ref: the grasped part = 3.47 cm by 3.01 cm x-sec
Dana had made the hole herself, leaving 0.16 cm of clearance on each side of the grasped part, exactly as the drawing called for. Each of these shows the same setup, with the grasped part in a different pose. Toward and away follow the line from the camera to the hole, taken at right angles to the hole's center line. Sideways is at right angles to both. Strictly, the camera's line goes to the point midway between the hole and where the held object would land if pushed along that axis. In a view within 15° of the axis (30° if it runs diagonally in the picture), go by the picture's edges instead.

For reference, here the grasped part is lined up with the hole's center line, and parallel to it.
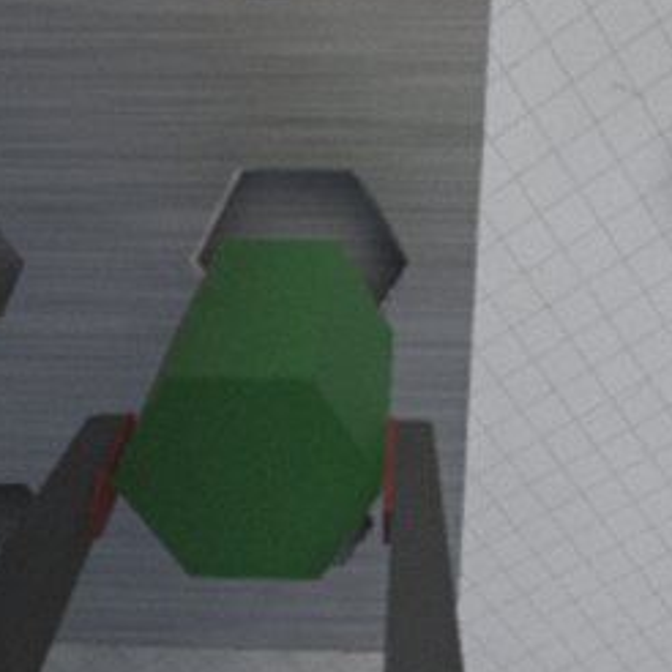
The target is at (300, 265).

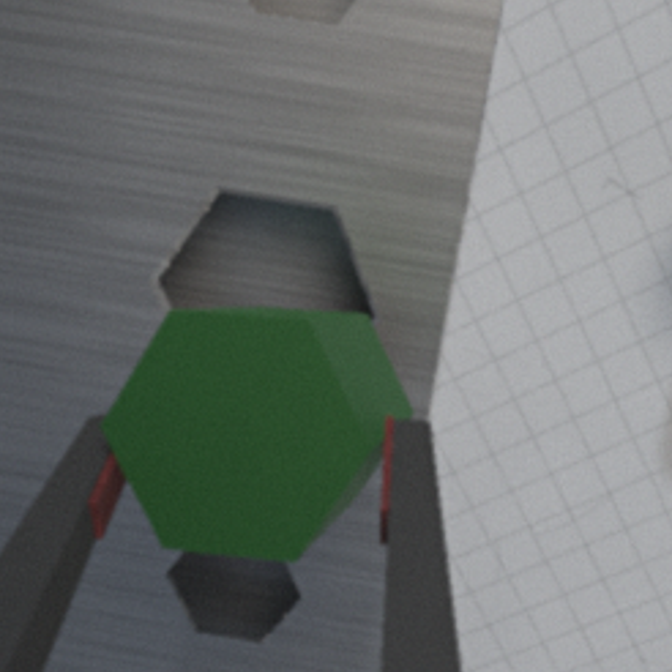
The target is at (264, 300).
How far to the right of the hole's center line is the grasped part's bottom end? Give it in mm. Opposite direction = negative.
10
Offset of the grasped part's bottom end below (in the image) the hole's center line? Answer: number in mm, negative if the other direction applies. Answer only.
13
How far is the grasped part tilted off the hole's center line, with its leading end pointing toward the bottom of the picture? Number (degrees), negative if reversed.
12

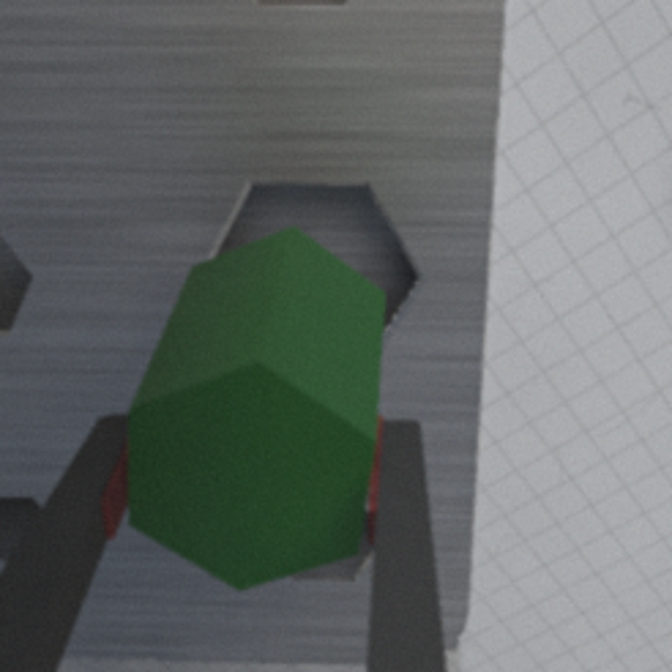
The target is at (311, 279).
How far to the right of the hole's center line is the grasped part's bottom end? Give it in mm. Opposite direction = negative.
-3
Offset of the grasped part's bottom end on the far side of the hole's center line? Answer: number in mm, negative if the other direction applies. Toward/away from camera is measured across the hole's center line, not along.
-1
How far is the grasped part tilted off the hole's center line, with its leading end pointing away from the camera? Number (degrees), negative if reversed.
0

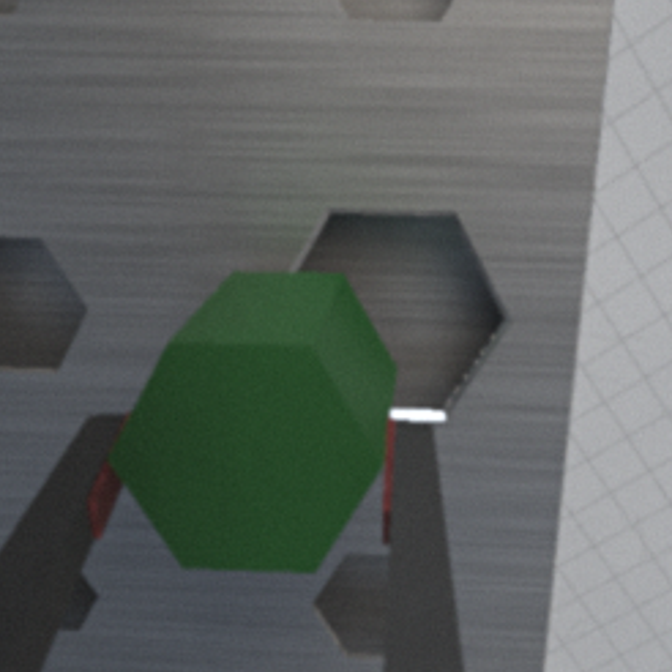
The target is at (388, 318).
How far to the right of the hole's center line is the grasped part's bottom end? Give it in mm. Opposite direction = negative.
-13
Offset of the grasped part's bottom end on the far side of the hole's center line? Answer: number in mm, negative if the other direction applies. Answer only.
10
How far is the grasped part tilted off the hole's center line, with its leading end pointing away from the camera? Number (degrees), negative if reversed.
4

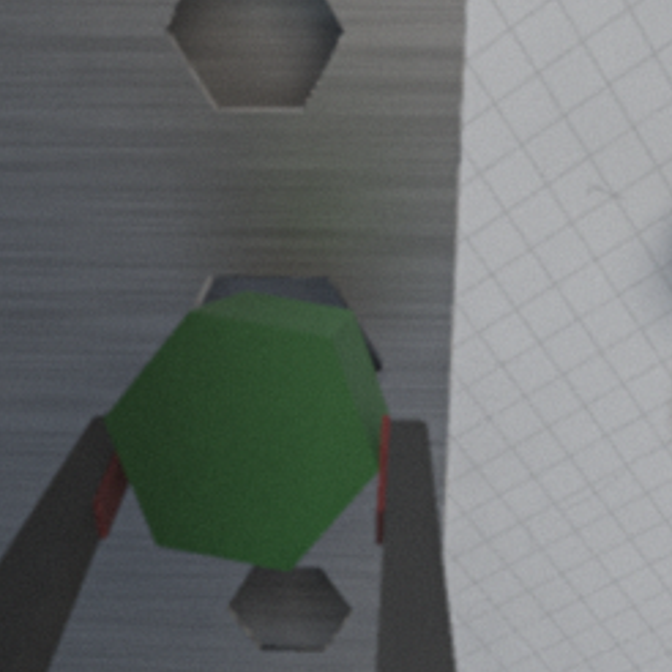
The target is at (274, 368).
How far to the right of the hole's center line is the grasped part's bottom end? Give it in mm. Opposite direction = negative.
3
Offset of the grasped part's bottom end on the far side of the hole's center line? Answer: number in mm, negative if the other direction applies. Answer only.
-5
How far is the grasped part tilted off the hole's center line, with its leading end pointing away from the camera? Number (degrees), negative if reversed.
20

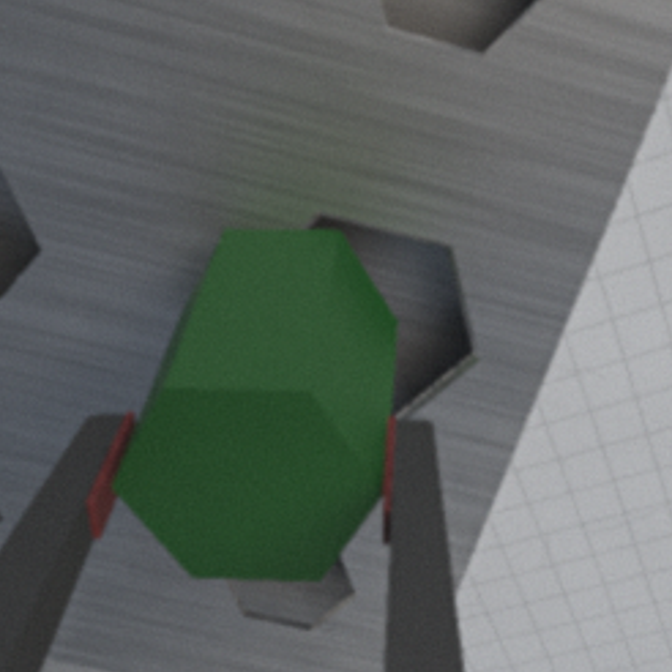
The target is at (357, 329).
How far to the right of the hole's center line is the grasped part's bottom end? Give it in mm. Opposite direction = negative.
-11
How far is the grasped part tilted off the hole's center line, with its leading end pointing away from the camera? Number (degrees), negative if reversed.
0

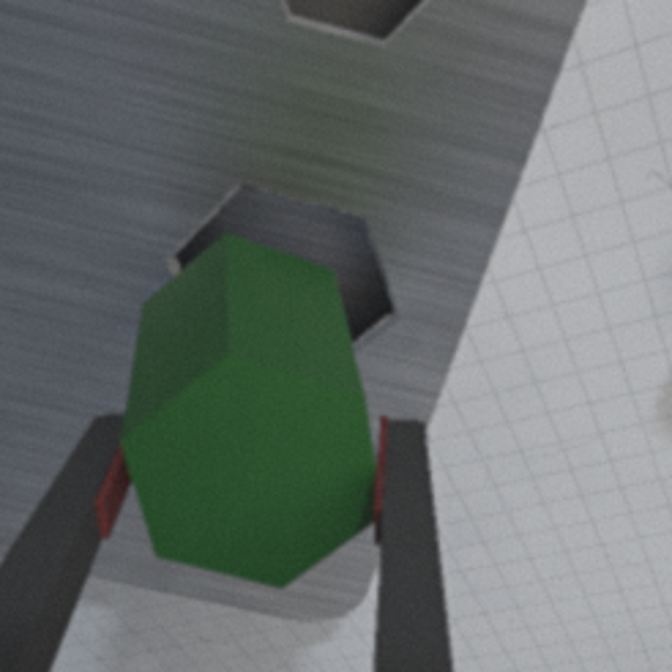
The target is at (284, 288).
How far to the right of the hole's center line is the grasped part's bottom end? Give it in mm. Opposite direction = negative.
-3
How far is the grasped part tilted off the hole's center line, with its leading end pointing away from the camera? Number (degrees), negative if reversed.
18

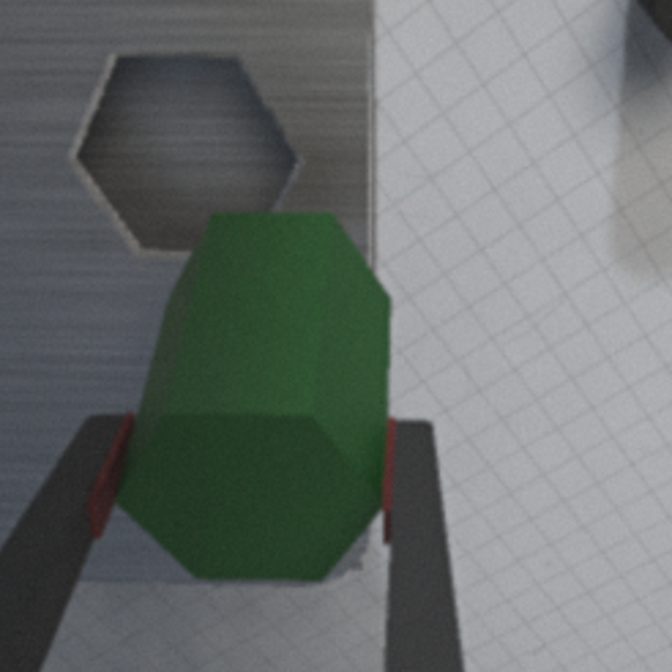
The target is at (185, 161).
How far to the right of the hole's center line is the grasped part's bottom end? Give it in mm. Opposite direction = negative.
22
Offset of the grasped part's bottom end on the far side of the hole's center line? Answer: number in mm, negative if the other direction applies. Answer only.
3
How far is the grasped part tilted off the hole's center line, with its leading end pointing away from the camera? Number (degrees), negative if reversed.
-10
